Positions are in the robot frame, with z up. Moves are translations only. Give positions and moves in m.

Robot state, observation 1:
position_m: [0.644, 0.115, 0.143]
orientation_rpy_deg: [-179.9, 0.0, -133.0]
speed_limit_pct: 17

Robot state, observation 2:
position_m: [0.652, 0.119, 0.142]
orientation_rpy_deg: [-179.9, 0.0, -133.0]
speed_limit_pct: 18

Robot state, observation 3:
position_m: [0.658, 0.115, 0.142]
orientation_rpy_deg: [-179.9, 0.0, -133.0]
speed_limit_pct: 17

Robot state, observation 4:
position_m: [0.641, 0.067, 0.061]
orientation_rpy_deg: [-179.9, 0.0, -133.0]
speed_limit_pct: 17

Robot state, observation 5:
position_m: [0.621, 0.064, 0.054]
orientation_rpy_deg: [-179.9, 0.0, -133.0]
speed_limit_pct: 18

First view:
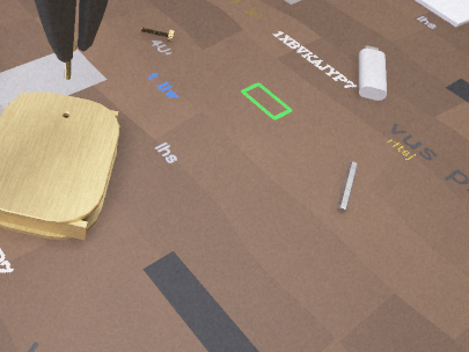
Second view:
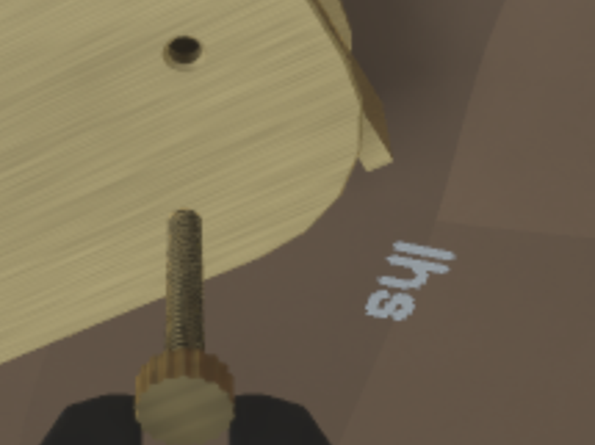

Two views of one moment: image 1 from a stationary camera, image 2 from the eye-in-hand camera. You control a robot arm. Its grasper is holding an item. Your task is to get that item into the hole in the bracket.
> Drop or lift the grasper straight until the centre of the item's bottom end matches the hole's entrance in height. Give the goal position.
[0.621, 0.064, 0.030]
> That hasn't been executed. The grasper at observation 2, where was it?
[0.652, 0.119, 0.142]
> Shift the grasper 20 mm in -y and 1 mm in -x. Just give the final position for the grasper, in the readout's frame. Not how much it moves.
[0.620, 0.044, 0.054]
